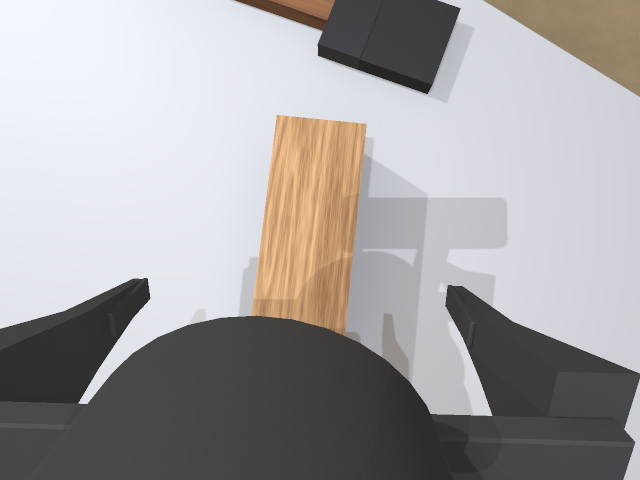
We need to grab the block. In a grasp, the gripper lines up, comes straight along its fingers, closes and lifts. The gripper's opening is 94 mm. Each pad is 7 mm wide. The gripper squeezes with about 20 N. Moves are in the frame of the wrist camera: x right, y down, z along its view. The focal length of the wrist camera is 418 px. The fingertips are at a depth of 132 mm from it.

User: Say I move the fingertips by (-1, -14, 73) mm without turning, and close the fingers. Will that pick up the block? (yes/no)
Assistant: yes

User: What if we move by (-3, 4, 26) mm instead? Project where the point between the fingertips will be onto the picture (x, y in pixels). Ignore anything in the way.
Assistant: (292, 293)

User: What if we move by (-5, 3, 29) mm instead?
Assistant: (287, 290)
